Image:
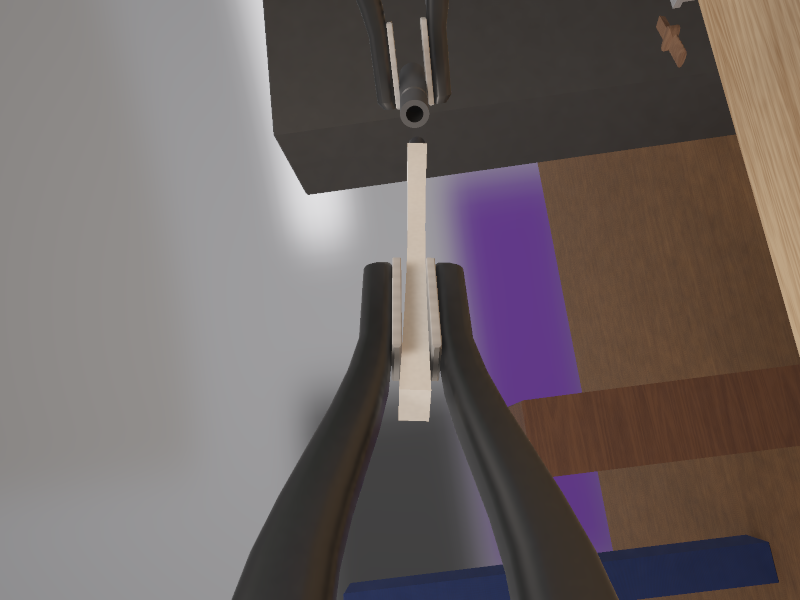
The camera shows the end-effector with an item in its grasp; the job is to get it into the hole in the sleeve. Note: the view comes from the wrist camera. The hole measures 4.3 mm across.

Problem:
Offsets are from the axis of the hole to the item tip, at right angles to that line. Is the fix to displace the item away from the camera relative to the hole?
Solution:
No

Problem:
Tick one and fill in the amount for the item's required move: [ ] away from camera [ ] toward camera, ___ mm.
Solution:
Toward camera, 2.5 mm

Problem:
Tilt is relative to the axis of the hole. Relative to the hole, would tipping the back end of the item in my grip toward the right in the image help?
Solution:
Yes
